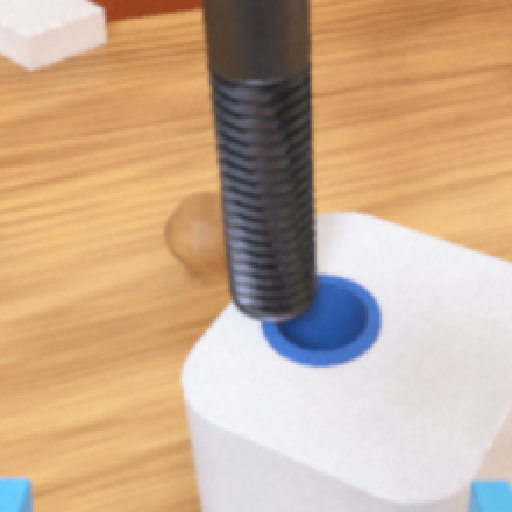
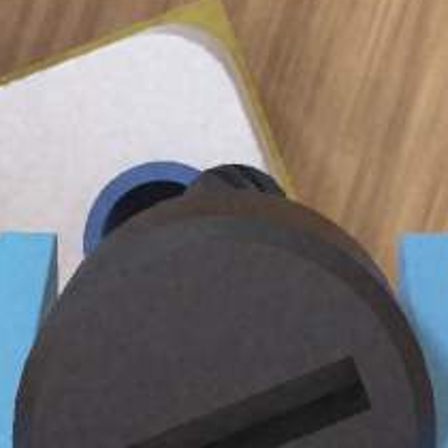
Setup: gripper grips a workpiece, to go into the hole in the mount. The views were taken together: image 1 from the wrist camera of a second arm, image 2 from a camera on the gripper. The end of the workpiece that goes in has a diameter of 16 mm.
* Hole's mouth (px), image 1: (321, 316)
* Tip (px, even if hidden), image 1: (273, 292)
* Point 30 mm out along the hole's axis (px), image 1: (318, 183)
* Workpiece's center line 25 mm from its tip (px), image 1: (267, 185)
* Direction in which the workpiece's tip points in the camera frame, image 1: [0.02, 0.76, 0.65]
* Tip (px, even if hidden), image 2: (234, 220)
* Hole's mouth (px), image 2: (161, 241)
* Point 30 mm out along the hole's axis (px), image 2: (148, 284)
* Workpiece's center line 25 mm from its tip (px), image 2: (232, 252)
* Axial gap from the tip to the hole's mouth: 0.2 mm
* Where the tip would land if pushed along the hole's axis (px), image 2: (234, 220)
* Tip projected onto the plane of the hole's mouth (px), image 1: (273, 293)
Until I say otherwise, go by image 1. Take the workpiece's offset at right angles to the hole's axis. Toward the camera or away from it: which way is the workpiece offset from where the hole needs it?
Away
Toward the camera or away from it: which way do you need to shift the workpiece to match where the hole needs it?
Toward
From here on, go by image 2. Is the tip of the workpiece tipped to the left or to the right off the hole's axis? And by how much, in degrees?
0.2° right
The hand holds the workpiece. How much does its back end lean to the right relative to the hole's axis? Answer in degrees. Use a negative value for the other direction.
-0.2
